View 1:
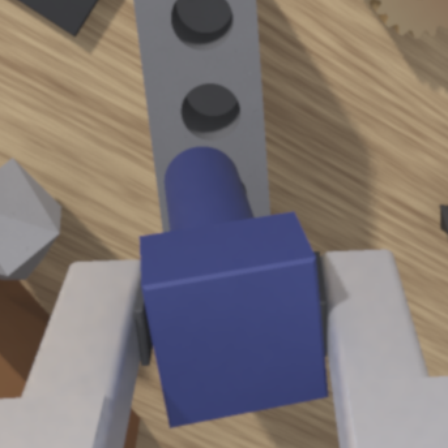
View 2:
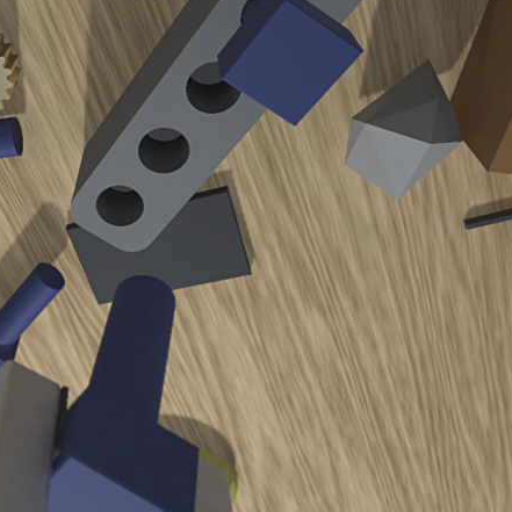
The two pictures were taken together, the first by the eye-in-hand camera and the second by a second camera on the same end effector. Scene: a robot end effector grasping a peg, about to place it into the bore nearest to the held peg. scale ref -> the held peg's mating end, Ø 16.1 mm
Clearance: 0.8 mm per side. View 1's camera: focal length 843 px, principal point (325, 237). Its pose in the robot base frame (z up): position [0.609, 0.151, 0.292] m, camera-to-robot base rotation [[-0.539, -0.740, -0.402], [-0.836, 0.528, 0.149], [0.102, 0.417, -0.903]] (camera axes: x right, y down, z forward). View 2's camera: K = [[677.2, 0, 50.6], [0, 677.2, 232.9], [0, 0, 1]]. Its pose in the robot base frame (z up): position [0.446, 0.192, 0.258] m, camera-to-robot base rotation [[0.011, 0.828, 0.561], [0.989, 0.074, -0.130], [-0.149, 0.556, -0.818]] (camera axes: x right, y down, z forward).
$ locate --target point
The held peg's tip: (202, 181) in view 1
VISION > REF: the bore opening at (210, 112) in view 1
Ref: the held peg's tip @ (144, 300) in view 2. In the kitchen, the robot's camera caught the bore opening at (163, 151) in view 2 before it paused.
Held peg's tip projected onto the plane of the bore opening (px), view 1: (209, 91)
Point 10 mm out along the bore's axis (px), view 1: (210, 122)
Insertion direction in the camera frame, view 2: [0.15, -0.56, 0.82]
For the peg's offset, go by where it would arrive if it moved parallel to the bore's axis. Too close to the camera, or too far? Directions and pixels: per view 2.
Too far.
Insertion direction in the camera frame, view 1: [-0.10, -0.42, 0.90]
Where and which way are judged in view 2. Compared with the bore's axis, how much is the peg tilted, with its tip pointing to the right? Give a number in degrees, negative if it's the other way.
+5.3
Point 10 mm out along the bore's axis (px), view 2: (163, 164)
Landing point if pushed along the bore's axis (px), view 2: (152, 164)
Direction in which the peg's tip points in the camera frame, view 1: [-0.21, -0.41, 0.89]
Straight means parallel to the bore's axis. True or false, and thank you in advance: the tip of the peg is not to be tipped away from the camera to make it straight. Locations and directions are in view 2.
True
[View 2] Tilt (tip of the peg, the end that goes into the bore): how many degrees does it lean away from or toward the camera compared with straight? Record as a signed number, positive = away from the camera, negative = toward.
3.7°
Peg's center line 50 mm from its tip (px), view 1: (227, 289)
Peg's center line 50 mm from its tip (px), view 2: (112, 446)
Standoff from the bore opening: 75.1 mm
